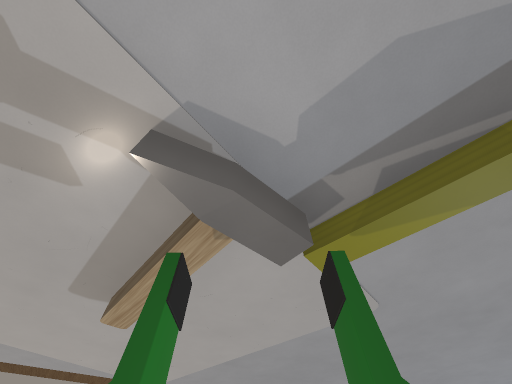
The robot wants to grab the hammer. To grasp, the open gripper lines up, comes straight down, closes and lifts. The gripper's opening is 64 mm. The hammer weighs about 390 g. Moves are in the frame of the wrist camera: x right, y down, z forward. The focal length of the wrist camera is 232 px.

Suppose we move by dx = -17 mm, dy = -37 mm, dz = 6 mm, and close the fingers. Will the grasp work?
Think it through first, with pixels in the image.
Open fingertips: [158, 190] and [286, 189]
Their height above the table: 13 mm
Way in: clear.
The fingers overlap it by 12 mm from their tips.
Width at the pads: 51 mm
Once gripped, the pads press on it about 5° from head-on.
Weight: about 390 g
Center of mass: [233, 214], 17 mm horizontally from the middle of where it's gripped
The pads can hold that.
Answer: Yes.

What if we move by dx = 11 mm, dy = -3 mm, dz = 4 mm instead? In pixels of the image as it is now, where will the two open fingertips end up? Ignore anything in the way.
[212, 260] and [343, 259]

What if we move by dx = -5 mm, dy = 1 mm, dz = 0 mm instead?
[177, 272] and [313, 270]

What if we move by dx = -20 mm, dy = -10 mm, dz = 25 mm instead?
[165, 237] and [275, 236]

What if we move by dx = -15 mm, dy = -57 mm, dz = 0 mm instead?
[156, 149] and [291, 147]

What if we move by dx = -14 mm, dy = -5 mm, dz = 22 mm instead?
[174, 246] and [287, 245]

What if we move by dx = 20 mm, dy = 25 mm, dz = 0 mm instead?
[230, 322] and [365, 320]

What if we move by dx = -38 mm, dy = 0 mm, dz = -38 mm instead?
[29, 309] and [236, 307]

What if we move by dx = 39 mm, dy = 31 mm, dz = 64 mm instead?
[265, 282] and [350, 281]
